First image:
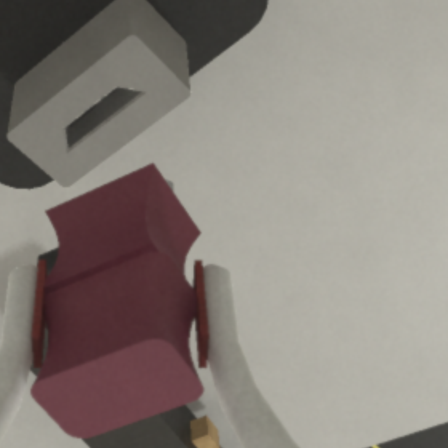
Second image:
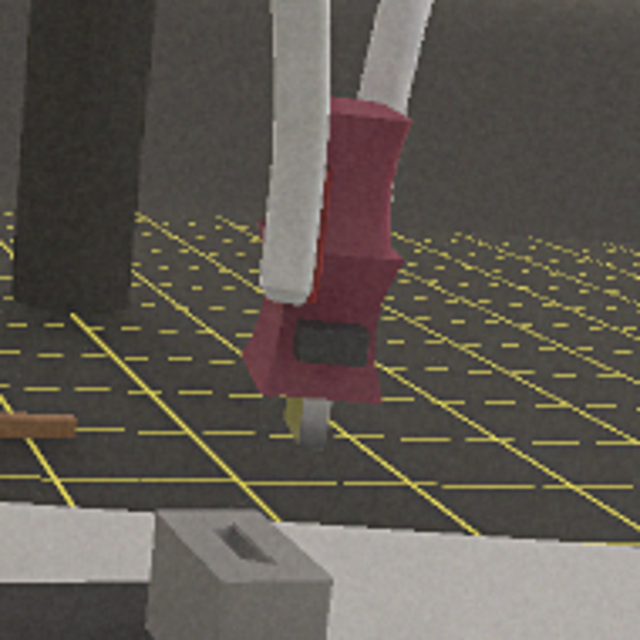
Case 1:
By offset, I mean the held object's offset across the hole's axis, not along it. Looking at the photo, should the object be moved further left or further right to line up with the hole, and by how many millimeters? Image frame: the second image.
Further left, 7.2 mm
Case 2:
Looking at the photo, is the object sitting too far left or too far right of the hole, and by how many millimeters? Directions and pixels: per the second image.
Too far right, 7.2 mm
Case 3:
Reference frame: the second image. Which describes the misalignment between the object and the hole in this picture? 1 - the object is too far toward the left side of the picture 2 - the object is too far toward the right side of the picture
2
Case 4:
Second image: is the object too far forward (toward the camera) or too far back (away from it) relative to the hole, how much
too far back, 2.9 mm
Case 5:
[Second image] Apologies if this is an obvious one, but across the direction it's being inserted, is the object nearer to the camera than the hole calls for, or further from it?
further
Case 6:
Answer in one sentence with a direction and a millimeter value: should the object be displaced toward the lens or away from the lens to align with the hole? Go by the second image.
It should be displaced 2.9 mm toward the lens.
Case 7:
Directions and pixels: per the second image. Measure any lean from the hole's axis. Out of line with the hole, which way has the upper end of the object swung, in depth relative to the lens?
Toward the lens
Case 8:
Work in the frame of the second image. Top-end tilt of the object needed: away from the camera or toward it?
The top end needs tilting 2° away from the camera.
